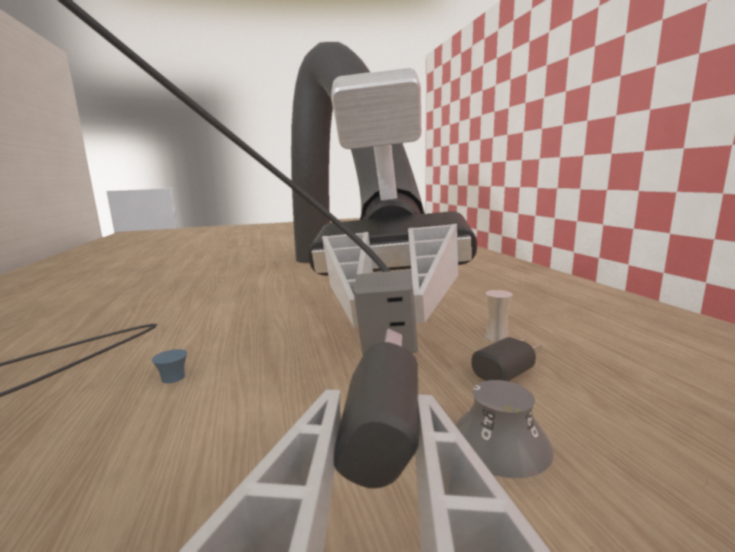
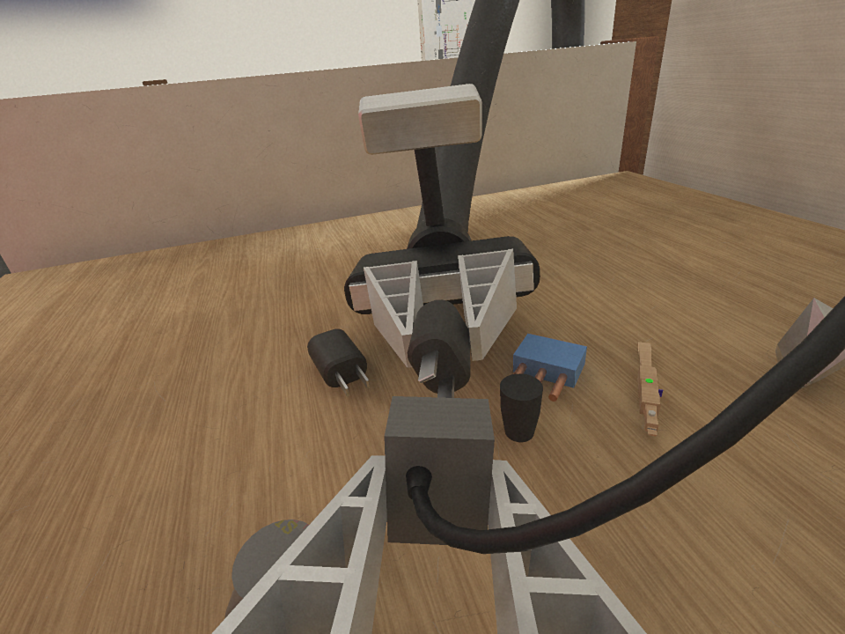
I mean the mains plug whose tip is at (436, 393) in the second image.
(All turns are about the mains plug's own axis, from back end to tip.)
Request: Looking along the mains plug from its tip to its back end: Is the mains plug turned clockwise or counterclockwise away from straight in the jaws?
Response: counterclockwise
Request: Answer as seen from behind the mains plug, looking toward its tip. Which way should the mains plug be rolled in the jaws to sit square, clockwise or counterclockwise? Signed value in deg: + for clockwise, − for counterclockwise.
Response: -23
